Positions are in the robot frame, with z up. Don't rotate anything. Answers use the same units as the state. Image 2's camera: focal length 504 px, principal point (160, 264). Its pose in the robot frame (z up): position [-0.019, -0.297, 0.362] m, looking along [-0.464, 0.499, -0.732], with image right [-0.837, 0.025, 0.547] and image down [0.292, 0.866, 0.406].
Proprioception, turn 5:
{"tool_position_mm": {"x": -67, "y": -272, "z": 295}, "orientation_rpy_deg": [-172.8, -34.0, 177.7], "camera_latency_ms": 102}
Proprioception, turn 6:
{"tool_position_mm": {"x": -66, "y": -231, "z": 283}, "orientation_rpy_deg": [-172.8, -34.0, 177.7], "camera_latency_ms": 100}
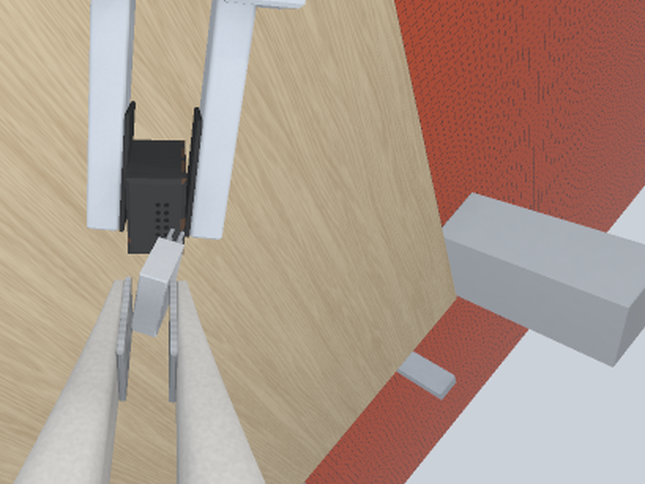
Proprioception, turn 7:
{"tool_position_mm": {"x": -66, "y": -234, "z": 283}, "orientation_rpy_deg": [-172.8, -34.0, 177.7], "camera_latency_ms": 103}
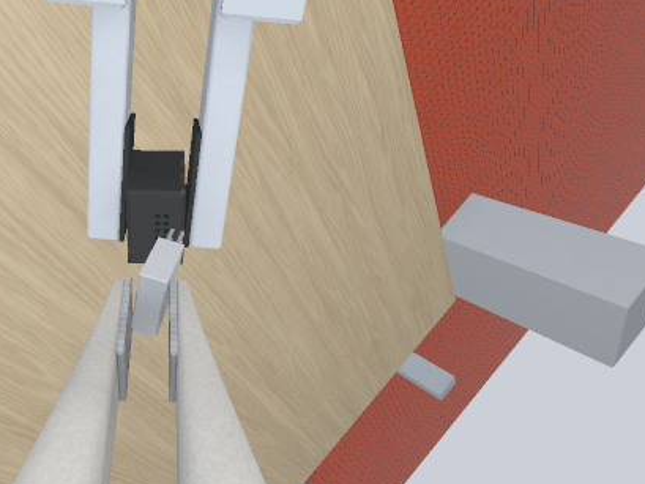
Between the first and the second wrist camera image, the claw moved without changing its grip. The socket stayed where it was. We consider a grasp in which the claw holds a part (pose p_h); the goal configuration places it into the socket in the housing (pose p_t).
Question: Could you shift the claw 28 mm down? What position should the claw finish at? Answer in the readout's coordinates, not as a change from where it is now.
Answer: {"x": -66, "y": -234, "z": 255}
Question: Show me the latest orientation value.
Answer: [-172.8, -34.0, 177.7]
